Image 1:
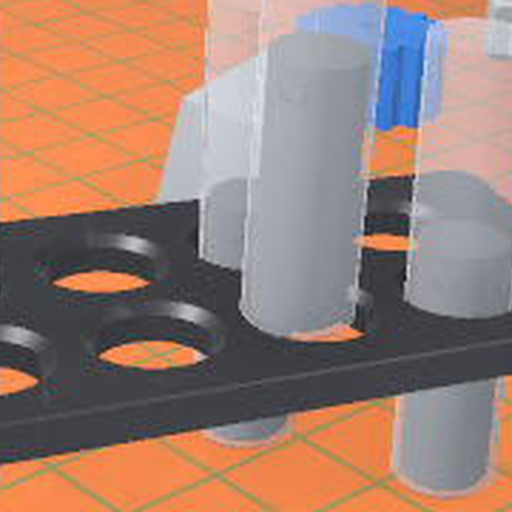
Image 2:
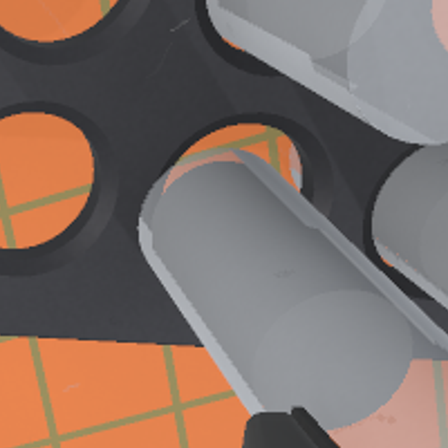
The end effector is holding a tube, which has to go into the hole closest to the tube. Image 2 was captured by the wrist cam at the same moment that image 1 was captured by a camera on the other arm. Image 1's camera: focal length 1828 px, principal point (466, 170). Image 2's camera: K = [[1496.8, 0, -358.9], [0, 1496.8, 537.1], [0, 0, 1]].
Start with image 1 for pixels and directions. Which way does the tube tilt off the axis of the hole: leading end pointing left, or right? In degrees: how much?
1.3 degrees left
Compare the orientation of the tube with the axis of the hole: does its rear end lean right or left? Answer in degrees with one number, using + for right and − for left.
1.3
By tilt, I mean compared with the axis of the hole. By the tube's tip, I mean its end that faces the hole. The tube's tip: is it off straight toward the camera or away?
Away, by 2.4°.
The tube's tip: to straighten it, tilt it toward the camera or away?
Toward, by 2.4°.
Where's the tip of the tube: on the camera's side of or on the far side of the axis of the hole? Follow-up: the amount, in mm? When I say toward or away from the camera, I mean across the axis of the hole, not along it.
3.4 mm to the camera's side
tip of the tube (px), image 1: (297, 314)
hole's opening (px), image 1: (313, 309)
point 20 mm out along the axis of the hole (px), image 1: (320, 201)
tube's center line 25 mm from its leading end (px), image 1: (309, 179)
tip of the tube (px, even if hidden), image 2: (210, 217)
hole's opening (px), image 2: (240, 202)
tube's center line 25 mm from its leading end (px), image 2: (267, 285)
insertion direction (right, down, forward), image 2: [0.06, -0.46, 0.88]
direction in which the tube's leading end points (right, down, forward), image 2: [0.06, -0.51, 0.86]
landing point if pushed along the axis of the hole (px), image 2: (209, 216)
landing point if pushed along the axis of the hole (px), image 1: (297, 317)
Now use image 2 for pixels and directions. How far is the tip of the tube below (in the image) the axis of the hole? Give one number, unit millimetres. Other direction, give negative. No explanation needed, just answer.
1.8
